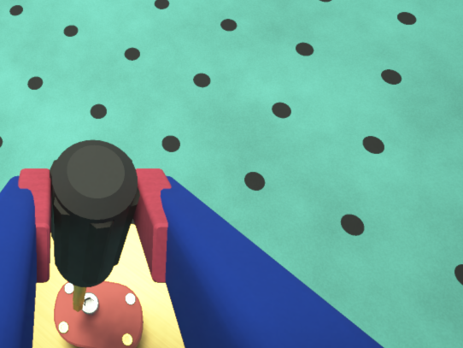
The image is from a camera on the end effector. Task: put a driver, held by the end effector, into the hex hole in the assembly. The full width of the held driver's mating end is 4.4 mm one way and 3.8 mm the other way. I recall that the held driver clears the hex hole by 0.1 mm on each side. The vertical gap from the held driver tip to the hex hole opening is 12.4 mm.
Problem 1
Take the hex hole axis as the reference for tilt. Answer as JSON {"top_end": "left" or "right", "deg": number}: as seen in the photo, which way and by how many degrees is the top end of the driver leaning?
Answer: {"top_end": "right", "deg": 9.1}

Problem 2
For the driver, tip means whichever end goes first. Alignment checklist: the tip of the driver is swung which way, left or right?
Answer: left

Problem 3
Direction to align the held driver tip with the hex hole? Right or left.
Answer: Right

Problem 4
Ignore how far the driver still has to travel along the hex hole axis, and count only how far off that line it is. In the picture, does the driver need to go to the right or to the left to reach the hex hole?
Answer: It needs to go to the right.

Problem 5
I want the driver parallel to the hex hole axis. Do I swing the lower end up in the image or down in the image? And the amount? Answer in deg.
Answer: Up, 5.6°

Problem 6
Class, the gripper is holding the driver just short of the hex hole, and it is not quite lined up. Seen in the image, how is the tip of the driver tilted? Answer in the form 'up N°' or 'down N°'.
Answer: down 5.6°

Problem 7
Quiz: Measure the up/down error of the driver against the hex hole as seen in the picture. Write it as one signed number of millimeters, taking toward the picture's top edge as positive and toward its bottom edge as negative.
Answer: -2.5 mm

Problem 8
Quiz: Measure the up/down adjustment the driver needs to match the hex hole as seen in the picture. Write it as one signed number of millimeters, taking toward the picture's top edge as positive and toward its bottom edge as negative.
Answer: +2.5 mm
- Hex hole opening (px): [88, 302]
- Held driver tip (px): [77, 306]
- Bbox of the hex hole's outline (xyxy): [83, 296, 94, 308]
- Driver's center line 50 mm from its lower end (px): [82, 266]
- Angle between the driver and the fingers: 49.8°
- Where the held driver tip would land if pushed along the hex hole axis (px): [81, 309]
